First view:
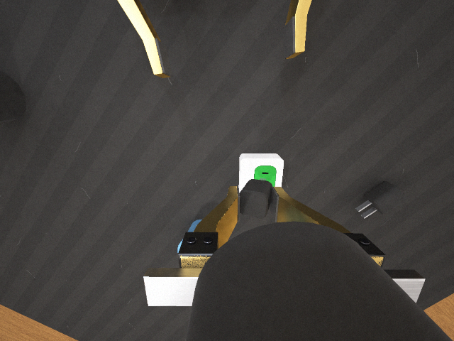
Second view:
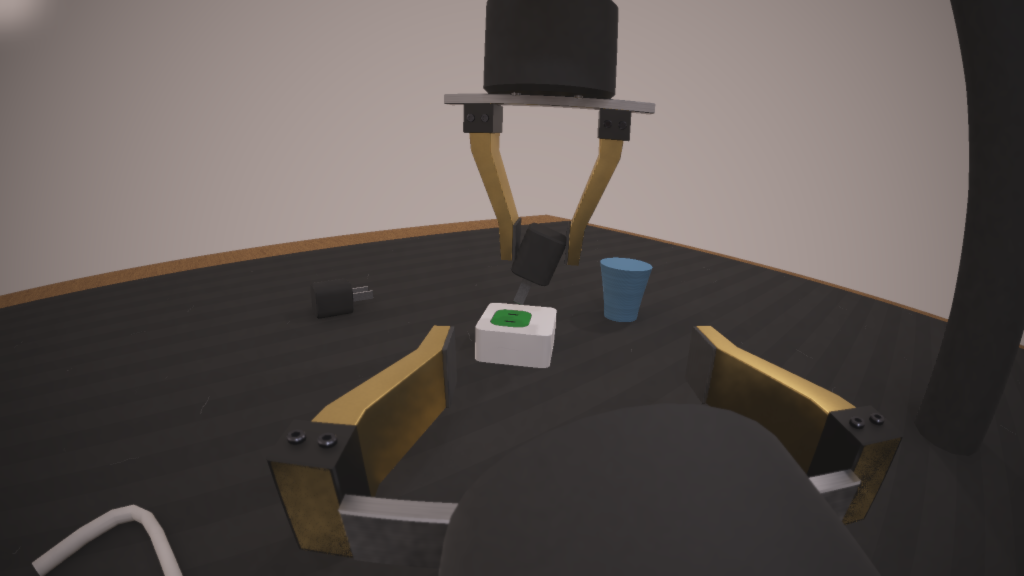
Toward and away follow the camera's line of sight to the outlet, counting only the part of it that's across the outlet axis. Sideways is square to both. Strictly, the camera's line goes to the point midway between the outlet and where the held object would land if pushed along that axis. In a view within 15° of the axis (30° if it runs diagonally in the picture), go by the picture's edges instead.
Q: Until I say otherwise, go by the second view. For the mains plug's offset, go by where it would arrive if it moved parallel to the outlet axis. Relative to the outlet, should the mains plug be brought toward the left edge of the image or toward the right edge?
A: It should be brought toward the left edge.

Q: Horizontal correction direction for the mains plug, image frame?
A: left

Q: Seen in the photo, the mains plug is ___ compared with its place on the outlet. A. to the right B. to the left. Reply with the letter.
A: A

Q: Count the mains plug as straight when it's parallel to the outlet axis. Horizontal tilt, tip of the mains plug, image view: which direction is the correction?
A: Right

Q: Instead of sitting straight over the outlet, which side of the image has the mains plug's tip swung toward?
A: Left

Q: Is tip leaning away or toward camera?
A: away
